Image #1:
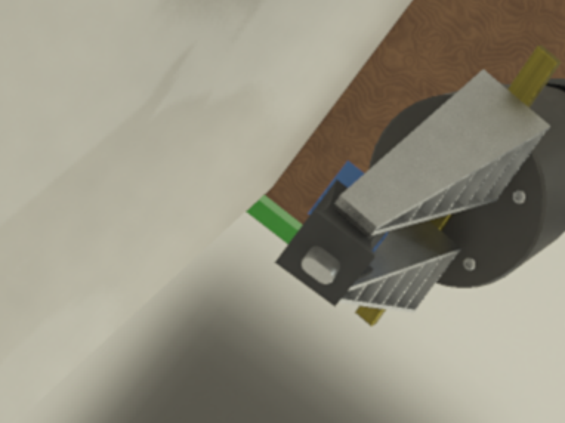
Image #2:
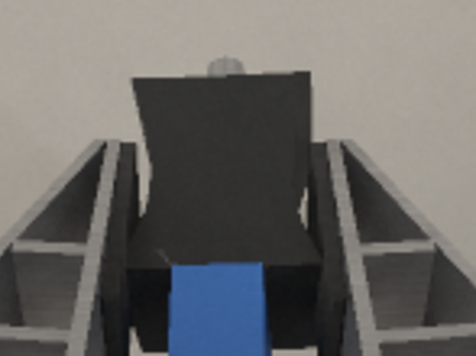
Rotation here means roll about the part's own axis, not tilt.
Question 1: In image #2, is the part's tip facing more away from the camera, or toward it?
Away
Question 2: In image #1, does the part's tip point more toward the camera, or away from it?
Toward
